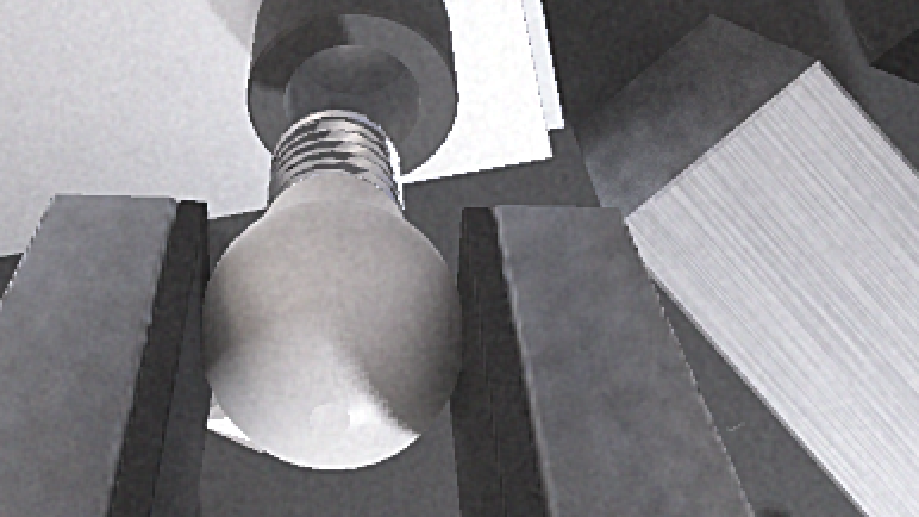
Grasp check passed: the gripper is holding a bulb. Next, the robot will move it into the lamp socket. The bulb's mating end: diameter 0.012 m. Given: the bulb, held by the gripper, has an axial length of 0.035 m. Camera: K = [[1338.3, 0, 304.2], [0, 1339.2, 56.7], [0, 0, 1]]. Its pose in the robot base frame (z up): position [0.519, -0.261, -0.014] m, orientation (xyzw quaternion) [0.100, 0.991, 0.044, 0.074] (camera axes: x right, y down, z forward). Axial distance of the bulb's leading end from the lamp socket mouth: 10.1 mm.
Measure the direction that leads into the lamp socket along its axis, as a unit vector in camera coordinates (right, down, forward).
[0.03, -0.52, 0.85]

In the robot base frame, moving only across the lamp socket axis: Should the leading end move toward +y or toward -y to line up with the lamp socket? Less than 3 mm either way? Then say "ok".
ok

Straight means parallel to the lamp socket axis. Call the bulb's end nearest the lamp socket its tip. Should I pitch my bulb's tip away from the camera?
No.

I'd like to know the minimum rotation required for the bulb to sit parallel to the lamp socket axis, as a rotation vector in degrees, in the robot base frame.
[-5, 1, -1]

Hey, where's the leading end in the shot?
[335, 163]

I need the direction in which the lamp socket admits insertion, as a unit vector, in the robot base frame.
[0.00, -0.44, -0.90]

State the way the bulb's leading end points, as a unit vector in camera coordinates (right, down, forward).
[0.03, -0.44, 0.90]

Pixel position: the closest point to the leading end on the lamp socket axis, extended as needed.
[352, 163]

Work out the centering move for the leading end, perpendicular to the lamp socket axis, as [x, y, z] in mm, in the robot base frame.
[-1.5, 0.4, -0.2]

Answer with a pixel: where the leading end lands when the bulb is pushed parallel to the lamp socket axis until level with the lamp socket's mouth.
[336, 102]

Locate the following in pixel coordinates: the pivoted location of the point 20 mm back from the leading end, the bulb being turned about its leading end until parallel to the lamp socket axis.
[331, 312]

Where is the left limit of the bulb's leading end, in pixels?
[272, 162]

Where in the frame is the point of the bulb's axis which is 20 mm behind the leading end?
[332, 292]

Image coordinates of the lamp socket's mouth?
[352, 103]
